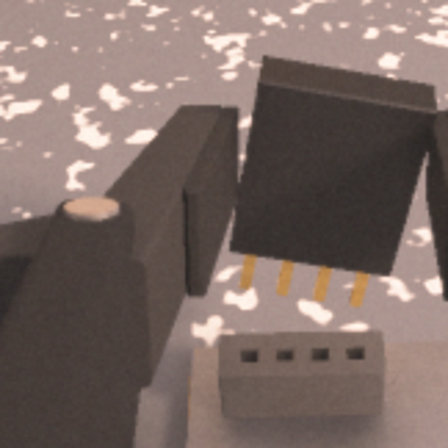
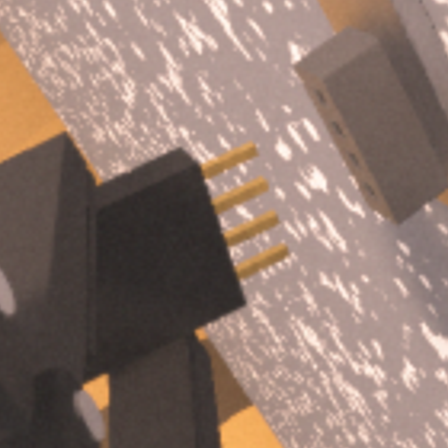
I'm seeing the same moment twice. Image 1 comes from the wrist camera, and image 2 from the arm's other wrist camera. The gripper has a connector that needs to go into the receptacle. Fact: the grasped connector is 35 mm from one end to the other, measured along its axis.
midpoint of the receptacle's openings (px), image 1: [301, 353]
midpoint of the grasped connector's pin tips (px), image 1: [300, 294]
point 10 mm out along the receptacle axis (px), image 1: [300, 303]
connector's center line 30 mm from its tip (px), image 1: [341, 115]
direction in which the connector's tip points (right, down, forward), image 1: [-0.21, 0.81, 0.55]
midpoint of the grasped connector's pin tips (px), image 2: [270, 200]
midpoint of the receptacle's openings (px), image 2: [346, 145]
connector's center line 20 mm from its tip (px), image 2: [129, 267]
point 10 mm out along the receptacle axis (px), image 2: [283, 190]
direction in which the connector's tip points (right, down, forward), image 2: [0.90, -0.42, 0.13]
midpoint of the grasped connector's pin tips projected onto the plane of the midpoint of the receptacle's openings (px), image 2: [346, 145]
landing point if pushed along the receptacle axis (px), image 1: [302, 355]
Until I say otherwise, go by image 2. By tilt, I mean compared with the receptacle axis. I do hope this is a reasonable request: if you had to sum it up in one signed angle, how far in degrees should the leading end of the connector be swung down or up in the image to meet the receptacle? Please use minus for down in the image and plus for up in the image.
+9°
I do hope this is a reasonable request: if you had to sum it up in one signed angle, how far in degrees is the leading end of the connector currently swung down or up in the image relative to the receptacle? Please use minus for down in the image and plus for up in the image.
-9°
